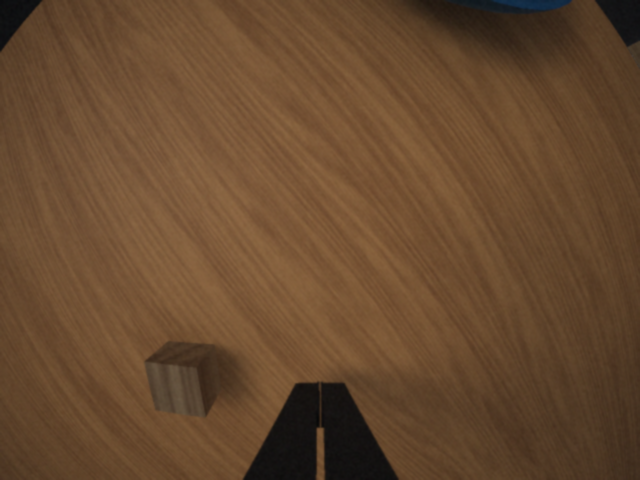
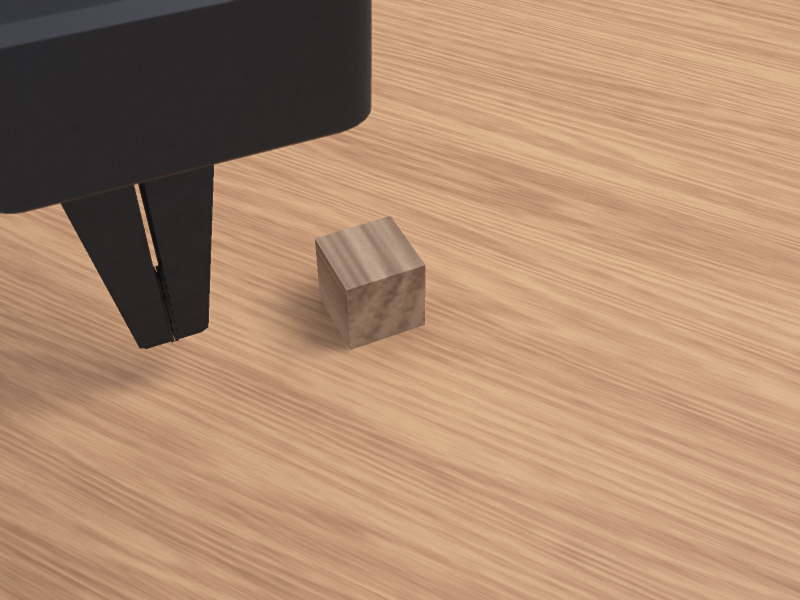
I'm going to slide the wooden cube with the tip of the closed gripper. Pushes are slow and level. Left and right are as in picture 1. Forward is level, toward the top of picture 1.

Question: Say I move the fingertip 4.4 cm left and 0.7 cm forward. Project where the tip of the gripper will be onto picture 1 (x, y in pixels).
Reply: (192, 363)

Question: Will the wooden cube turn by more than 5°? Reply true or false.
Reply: true

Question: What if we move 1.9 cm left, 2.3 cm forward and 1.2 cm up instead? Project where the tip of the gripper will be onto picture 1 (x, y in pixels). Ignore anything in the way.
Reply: (252, 339)
